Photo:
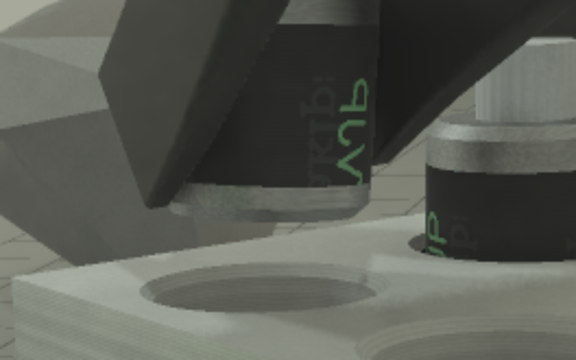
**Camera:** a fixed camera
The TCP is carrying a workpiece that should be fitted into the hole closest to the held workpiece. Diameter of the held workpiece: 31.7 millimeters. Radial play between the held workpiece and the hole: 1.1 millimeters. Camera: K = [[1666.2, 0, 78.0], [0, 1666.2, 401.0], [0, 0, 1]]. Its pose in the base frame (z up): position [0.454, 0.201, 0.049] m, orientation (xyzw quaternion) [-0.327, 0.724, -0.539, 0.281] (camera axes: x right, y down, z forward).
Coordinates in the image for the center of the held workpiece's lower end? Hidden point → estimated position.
(262, 212)
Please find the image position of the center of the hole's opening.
(263, 285)
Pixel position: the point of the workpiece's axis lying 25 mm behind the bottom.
(269, 42)
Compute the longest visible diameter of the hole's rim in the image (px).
225 px
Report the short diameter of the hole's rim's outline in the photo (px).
45 px
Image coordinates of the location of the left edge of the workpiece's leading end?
(170, 209)
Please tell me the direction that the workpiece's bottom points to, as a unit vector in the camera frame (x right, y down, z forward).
[-0.02, 0.98, 0.22]
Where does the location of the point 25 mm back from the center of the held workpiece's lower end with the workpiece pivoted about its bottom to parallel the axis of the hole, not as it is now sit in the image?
(258, 42)
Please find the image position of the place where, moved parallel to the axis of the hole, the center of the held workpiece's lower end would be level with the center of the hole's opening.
(264, 283)
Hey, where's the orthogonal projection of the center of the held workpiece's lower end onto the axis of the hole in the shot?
(262, 214)
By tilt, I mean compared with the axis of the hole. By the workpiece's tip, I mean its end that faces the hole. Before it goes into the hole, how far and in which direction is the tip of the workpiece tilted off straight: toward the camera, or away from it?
3° toward the camera
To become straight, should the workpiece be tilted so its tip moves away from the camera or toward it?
It should be tilted so its tip moves away from the camera.
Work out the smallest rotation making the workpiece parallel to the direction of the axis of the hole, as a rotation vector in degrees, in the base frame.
[-5, 1, 0]
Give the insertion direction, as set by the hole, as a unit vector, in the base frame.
[0.00, 0.00, -1.00]
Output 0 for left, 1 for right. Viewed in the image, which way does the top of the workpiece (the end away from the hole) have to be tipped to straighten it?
0
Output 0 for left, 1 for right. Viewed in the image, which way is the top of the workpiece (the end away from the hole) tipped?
1
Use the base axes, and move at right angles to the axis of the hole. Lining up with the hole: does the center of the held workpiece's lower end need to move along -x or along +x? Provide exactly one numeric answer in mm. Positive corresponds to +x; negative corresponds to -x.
-1.3
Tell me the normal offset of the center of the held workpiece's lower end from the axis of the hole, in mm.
1.9 mm
